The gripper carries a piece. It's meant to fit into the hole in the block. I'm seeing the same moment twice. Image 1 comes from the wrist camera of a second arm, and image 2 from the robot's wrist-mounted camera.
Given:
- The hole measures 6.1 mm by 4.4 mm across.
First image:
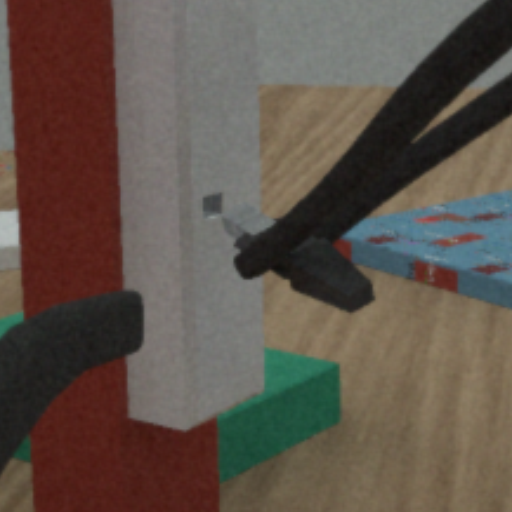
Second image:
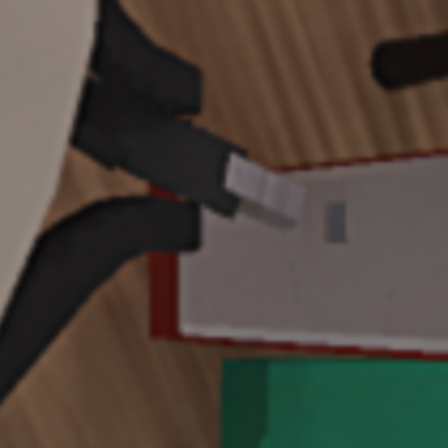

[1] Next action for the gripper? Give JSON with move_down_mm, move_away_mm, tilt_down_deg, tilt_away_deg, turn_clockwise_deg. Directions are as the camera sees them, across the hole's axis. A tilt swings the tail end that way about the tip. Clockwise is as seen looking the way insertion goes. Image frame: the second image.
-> {"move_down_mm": 1.5, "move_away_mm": -1.2, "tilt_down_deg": 21, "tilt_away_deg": -11, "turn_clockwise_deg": 20}

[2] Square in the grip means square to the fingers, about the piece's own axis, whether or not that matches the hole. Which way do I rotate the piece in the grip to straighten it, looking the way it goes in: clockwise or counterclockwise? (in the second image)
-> clockwise

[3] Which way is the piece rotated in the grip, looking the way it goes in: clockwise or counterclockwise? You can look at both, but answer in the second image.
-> counterclockwise
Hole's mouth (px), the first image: [212, 205]
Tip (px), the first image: [234, 216]
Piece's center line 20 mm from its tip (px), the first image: [289, 251]
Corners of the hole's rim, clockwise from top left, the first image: [203, 197], [221, 192], [222, 213], [203, 219]
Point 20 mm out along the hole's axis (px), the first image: [295, 217]
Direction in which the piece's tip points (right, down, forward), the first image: [-0.59, -0.31, 0.75]
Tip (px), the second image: [295, 211]
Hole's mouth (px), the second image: [336, 222]
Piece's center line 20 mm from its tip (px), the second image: [171, 153]
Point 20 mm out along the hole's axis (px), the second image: [219, 220]
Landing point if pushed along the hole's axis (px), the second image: [331, 212]
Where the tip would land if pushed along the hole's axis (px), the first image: [208, 212]

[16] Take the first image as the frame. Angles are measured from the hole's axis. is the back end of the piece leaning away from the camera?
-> no

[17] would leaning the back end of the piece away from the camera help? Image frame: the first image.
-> yes
